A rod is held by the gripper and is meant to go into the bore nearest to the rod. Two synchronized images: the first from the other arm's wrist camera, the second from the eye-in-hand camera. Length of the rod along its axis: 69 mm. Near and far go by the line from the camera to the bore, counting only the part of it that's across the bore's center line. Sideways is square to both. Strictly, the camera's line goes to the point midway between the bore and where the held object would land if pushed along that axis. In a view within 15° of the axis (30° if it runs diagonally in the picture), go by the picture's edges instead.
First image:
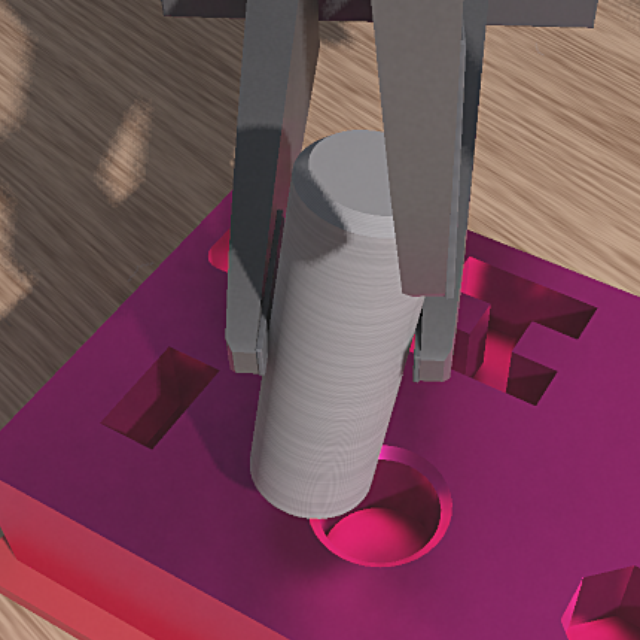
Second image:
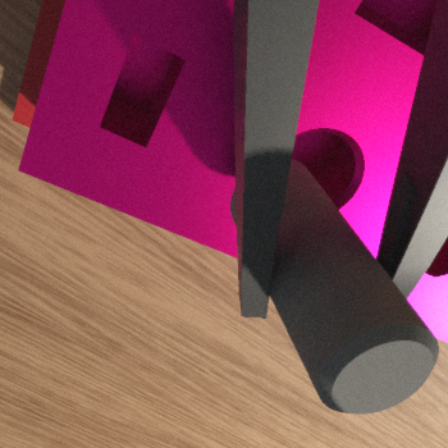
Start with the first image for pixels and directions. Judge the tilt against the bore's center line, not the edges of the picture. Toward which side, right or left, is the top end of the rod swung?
right
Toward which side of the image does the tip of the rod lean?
Left
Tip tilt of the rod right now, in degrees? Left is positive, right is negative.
+9.9°
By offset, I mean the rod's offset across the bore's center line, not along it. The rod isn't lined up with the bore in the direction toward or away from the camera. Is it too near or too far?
Too far
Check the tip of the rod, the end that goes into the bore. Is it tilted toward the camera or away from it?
Toward the camera
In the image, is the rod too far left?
Yes
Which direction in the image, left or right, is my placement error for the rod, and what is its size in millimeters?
Left, 12.8 mm
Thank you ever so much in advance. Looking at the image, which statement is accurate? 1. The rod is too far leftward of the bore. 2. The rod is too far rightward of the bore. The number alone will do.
1
